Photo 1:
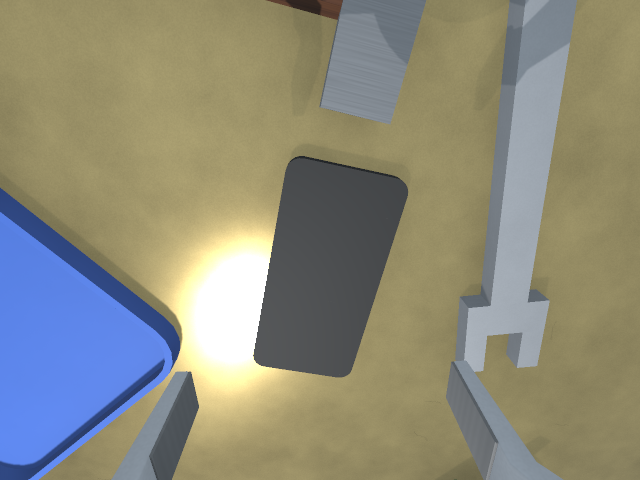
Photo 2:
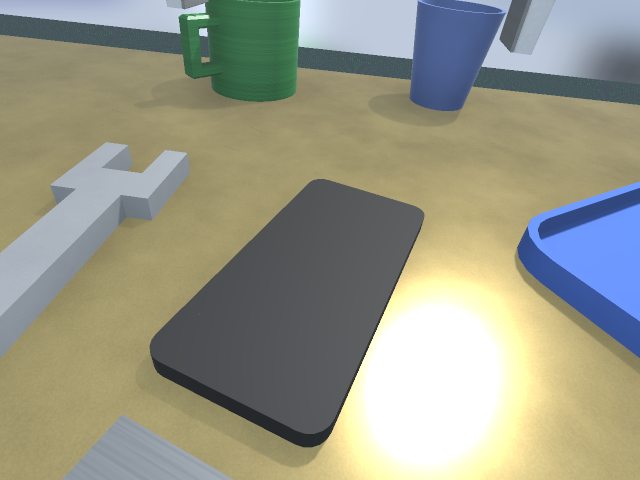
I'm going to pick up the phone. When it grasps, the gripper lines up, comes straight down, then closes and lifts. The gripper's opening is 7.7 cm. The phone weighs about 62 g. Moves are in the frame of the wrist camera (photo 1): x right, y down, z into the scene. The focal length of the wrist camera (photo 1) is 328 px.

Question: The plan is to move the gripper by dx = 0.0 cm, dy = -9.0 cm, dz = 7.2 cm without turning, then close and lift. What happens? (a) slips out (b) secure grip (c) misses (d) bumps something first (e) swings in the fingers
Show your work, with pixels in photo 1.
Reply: Open fingertips: (247, 153) and (394, 148)
Their height above the table: 0.4 cm
Way in: clear.
The fingers overlap it by 0.5 cm from their tips.
They meet a corner or a slope.
That's too steep for friction to hold.
Answer: a

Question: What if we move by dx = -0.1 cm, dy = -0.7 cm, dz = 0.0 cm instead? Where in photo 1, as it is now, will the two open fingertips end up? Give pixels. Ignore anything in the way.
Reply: (192, 365) and (445, 355)

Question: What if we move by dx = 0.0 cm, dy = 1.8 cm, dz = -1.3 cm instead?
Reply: (177, 479) and (466, 467)

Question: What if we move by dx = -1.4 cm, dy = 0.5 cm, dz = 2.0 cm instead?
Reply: (177, 379) and (388, 371)

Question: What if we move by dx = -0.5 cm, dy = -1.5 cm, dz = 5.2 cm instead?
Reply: (227, 305) and (393, 299)

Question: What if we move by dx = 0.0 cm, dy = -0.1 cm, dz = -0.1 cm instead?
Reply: (194, 388) and (449, 378)

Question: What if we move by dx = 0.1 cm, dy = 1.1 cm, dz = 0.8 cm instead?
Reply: (206, 411) and (440, 402)

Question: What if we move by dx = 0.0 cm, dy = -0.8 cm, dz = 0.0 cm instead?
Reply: (195, 364) and (448, 354)
